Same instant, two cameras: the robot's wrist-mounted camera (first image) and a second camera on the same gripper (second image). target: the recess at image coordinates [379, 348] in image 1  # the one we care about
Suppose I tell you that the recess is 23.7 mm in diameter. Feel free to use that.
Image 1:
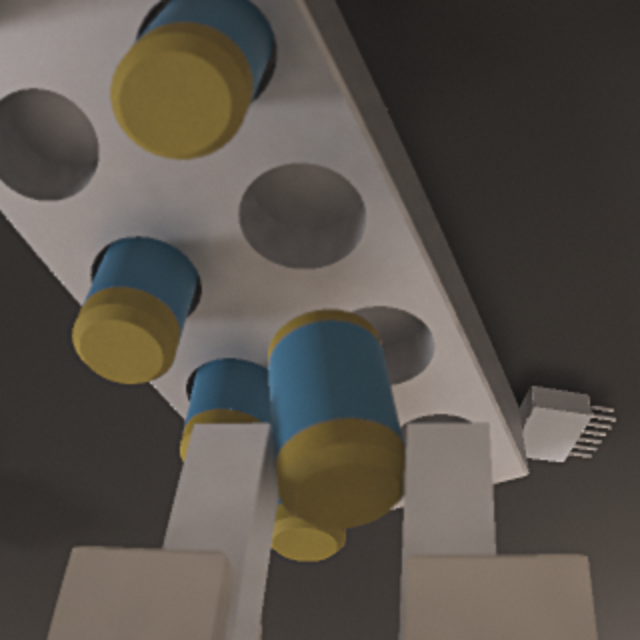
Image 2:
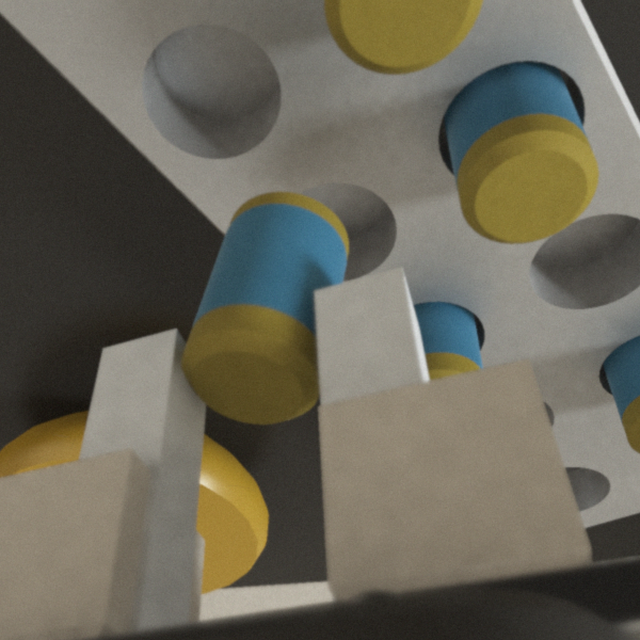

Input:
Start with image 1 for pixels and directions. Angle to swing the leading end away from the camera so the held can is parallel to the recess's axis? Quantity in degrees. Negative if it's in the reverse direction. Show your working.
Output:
Leading end at [323, 345]
30 mm back along its center line: [343, 479]
If it were straight, that would be at [314, 483]
The difference has a component of 2.8 px toward the camera
At about 3.89 px/mm, that's 2.8 / 3.89 = 0.7 mm
Its rear end leans asin(0.7 / 30) = 1° that way, so its leading end points away from the camera
=> -1
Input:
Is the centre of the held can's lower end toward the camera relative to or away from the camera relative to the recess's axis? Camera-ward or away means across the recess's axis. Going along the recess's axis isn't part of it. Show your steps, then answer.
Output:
Image 1: leading end at [323, 345], recess at [379, 348]
Image 2: leading end at [290, 234], recess at [211, 96]
Let g be the gap along the axis, d the offset away from image 1's camera, and s the offset to the right in image 1
s ≈ -10.8 mm
In image 1 it looks -0.5 mm out along the axis: 0.69 g + 0.72 d + 0.04 s = -0.5
In image 2 it looks 17.5 mm out along the axis: 0.47 g - 0.78 d + 0.41 s = 17.5
Solving: g = 18.0 mm, d = -17.3 mm
=> toward
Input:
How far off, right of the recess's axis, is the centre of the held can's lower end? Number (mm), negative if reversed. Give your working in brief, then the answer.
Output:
Leading end at [323, 345], recess at [379, 348]
Gap along the axis ≈ 18.1 mm
Pushed straight in, it lands at [329, 282]
Its miss has a component of 52.9 px left
Scale that way ≈ 4.89 px/mm
Offset = 52.9 / 4.89 = 10.8 mm
=> -10.8
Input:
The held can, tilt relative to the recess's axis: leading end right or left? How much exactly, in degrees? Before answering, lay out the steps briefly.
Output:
Leading end at [323, 345]
30 mm back along its center line: [343, 479]
If it were straight, that would be at [314, 483]
The difference has a component of 29.7 px right
At about 6.6 px/mm, that's 29.7 / 6.6 = 4.5 mm
Its rear end leans asin(4.5 / 30) = 9° that way, so its leading end points left
=> left, 9 deg
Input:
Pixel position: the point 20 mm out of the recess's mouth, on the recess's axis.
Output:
[379, 419]
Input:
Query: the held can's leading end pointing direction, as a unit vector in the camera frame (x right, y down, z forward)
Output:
[-0.21, -0.75, 0.62]
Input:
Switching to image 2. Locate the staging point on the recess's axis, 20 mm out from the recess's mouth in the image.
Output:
[197, 161]
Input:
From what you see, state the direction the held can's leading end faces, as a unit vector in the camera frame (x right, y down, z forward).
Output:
[0.22, -0.78, 0.59]
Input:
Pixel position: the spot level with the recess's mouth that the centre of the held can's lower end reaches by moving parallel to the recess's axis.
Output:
[294, 174]
